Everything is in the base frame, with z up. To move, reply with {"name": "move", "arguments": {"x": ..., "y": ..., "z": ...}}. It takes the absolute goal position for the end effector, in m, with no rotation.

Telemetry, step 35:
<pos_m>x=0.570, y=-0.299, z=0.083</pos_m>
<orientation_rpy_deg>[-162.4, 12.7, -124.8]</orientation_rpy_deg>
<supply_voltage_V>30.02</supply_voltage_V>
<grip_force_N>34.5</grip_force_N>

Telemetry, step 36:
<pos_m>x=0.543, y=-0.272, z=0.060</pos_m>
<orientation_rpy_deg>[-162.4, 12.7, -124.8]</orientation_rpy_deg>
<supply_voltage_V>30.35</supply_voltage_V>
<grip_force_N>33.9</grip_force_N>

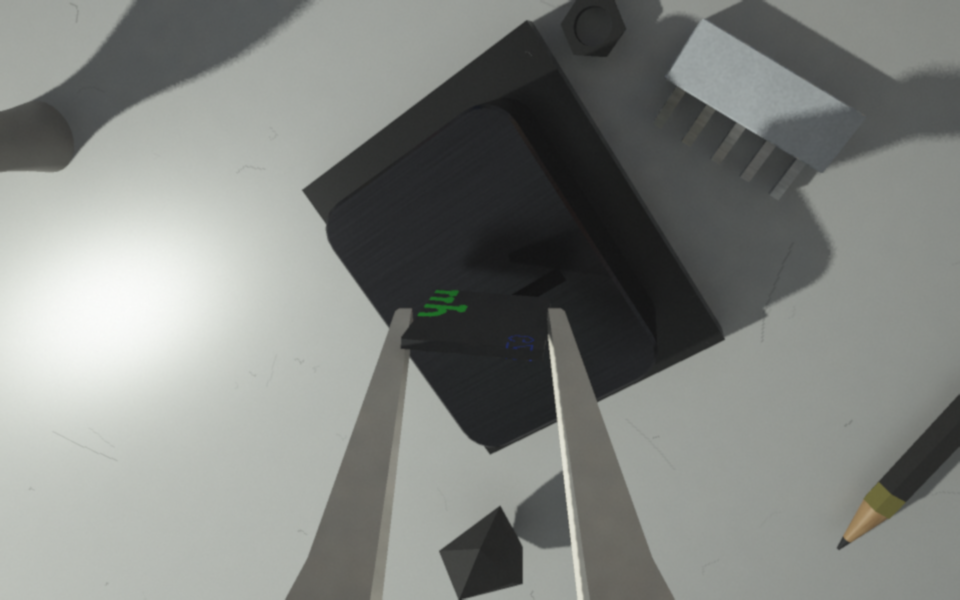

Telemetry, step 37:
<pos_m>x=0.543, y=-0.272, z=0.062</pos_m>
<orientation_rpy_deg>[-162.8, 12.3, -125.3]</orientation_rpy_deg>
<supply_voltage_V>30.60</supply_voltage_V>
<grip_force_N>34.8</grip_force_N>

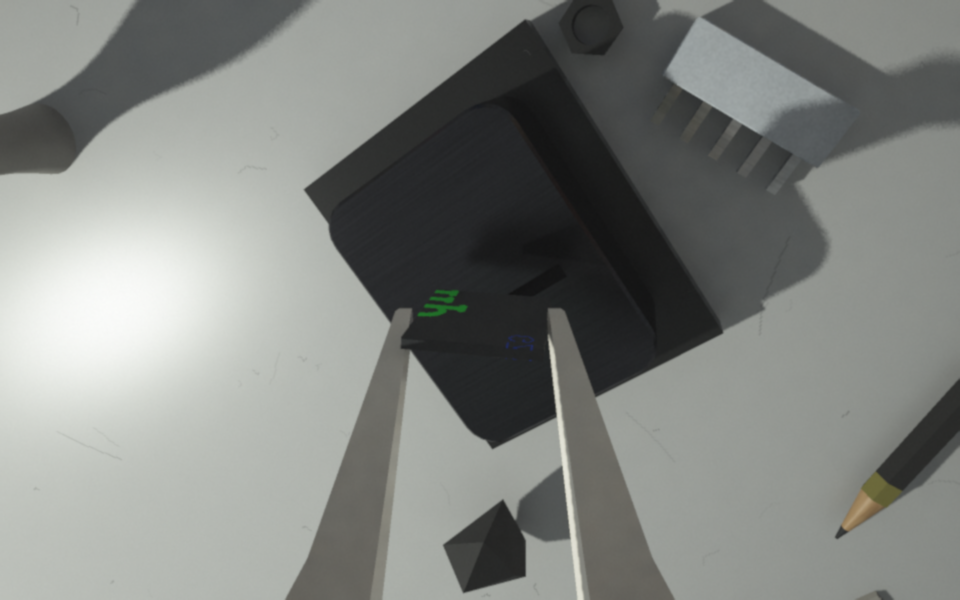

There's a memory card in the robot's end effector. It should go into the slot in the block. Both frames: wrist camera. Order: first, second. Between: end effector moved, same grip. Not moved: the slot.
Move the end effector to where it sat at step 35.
{"name": "move", "arguments": {"x": 0.570, "y": -0.299, "z": 0.083}}
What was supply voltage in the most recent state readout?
30.60 V
